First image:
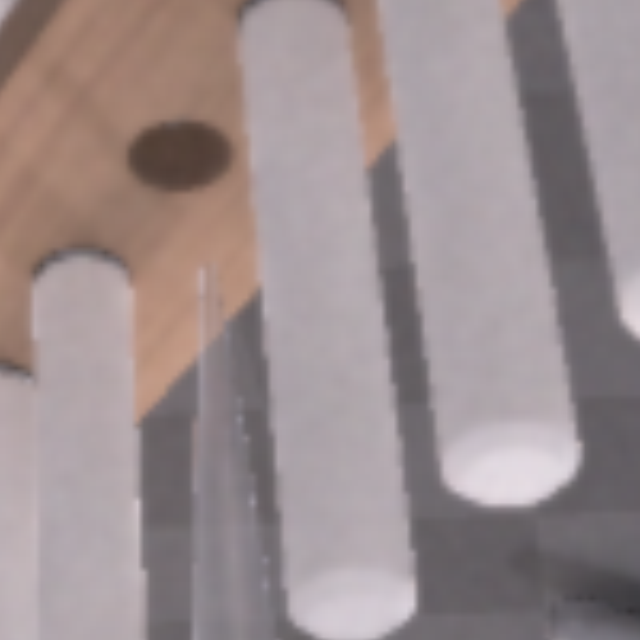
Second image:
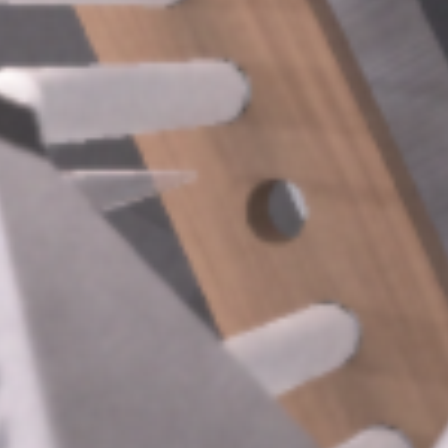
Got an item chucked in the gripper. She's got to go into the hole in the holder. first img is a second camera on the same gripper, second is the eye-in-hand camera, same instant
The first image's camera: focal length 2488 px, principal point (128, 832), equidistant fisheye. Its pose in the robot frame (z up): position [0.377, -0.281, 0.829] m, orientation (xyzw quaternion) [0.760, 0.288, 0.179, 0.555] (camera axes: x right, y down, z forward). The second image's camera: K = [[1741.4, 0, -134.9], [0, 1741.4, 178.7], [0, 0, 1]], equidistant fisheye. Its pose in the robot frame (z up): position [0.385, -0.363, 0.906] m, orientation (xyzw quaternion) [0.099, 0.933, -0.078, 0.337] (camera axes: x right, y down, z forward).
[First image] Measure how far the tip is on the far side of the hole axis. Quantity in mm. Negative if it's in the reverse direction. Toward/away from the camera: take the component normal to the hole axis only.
10

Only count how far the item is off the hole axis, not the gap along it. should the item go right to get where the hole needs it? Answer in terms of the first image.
no

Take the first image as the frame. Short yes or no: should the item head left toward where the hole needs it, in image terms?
Yes
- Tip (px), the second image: (192, 175)
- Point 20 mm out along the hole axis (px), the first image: (194, 378)
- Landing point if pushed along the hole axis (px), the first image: (207, 248)
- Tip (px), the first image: (208, 268)
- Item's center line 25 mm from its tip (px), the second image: (87, 193)
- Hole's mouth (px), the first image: (180, 156)
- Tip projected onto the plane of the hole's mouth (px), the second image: (199, 174)
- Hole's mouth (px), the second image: (275, 211)
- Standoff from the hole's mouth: 2 mm
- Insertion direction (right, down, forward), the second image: [0.59, -0.08, 0.81]
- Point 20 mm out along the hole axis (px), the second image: (201, 230)
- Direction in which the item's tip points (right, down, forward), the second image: [0.59, -0.08, 0.81]
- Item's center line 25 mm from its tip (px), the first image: (228, 550)
